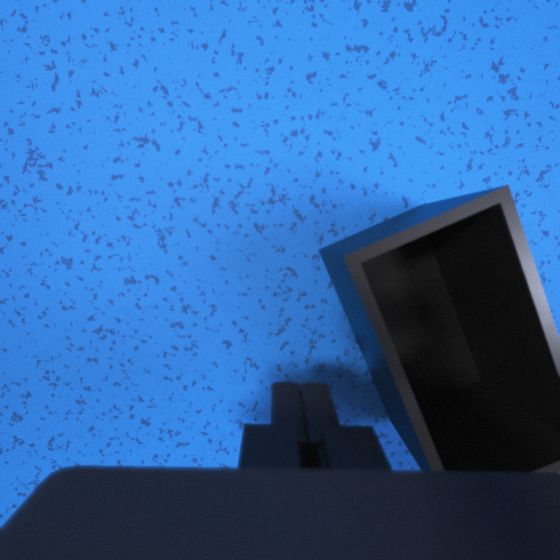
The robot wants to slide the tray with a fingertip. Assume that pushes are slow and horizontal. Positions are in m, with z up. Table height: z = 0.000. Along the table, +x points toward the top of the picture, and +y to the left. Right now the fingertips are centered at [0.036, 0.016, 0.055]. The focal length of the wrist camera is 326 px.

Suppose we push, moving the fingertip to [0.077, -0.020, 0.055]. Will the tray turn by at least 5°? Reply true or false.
true

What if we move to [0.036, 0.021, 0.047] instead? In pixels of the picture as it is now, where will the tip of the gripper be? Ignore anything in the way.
[285, 401]

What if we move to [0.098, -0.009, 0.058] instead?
[383, 231]

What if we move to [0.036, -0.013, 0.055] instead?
[382, 412]

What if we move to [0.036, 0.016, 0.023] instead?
[293, 374]

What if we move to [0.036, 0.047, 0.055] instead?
[209, 414]

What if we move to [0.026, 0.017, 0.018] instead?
[290, 391]

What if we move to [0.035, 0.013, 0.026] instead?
[301, 380]
